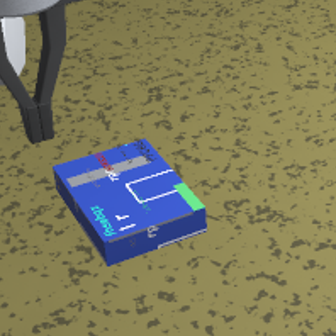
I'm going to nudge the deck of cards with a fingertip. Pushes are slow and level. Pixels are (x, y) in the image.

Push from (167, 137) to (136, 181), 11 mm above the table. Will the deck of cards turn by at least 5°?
Yes
